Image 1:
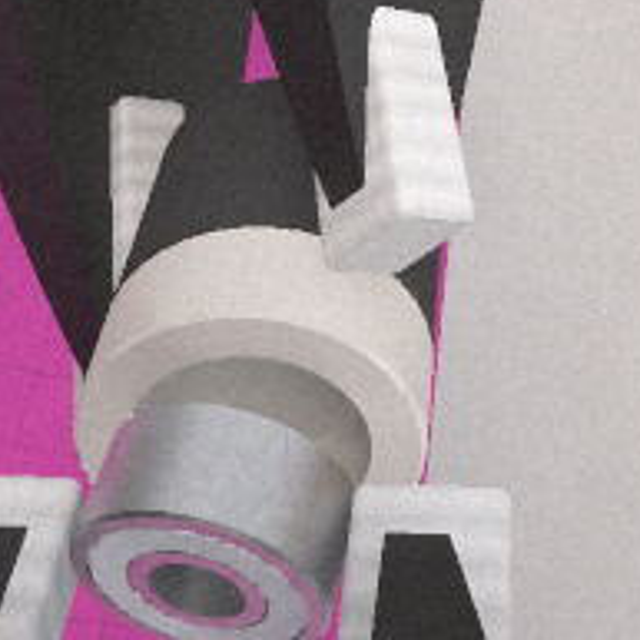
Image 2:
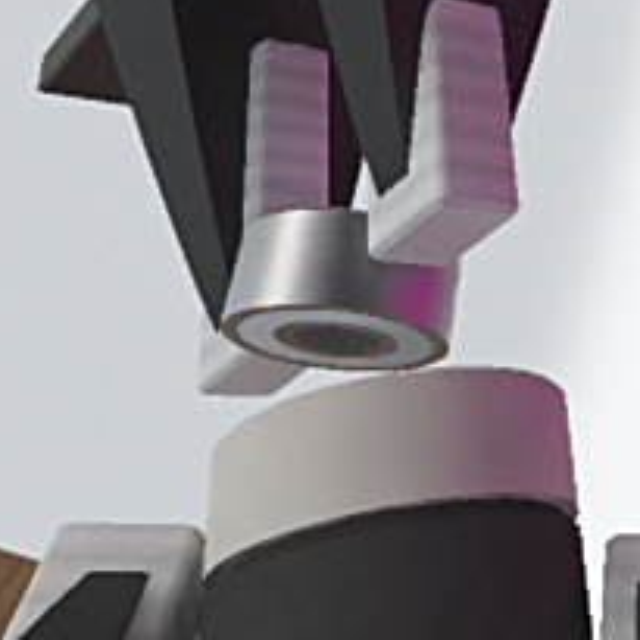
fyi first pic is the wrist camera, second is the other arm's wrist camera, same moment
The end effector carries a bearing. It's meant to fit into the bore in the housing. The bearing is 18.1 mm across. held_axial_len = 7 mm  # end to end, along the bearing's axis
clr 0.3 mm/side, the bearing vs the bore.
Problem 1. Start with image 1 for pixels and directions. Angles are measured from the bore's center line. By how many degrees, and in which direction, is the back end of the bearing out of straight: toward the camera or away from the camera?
10.7°, away from the camera

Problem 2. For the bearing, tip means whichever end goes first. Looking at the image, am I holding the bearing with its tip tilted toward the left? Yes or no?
No

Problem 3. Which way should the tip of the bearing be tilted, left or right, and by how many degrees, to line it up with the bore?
Left, 7.0 degrees

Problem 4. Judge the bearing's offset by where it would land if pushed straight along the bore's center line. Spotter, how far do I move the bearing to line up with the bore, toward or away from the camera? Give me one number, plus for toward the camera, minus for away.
-4.9 mm
